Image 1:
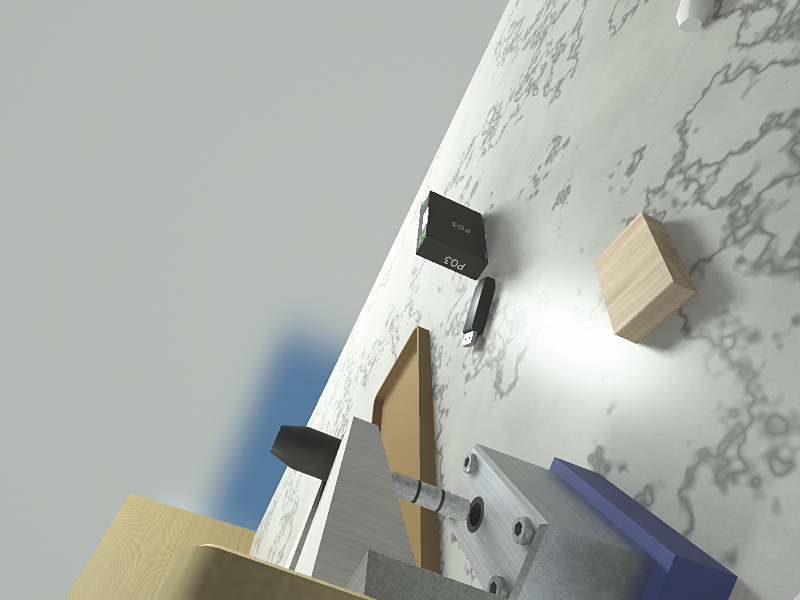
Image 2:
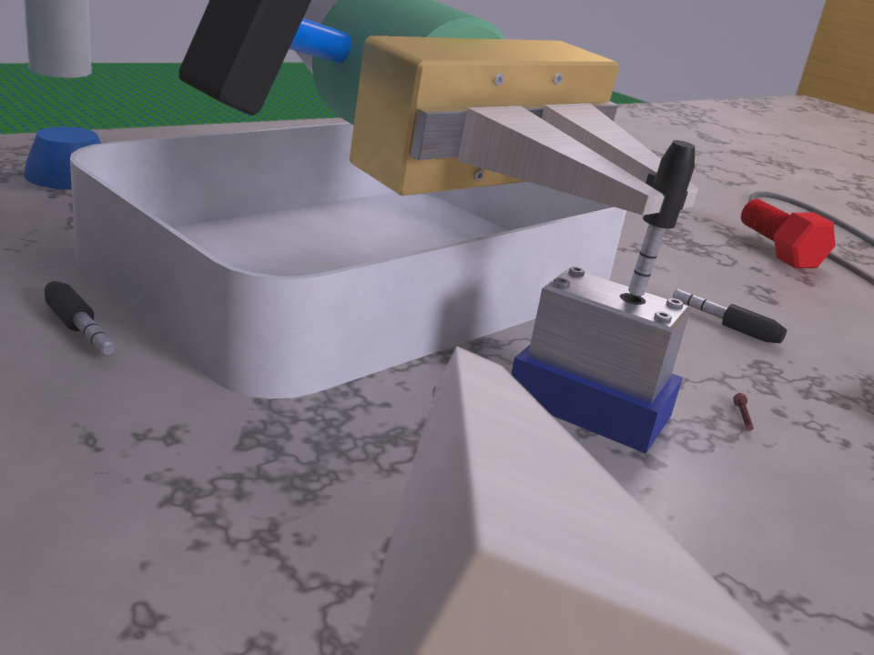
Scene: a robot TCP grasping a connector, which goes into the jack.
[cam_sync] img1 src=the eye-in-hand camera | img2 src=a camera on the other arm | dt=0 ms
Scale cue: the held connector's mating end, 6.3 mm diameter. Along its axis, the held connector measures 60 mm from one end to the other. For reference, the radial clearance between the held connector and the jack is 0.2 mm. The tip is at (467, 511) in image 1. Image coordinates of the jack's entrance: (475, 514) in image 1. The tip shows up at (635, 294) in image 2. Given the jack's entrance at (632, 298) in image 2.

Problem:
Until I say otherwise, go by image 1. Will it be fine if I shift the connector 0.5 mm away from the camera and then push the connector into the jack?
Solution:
No. That move goes the wrong way. Tilt the connector's back end 3 deg towards the camera, pivoting on its tip. Move the connector 0.5 mm towards the camera. Then push it straight in.
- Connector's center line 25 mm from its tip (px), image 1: (389, 481)
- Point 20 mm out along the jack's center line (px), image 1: (413, 493)
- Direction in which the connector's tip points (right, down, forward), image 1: [0.91, 0.39, 0.13]
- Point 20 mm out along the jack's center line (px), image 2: (645, 250)
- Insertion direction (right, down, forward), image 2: [-0.13, 0.88, 0.45]
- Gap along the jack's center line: 2.3 mm
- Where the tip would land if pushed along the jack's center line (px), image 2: (634, 299)
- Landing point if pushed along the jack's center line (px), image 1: (474, 513)
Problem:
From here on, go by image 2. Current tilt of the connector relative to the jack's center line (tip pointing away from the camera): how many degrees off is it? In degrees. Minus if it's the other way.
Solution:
+2
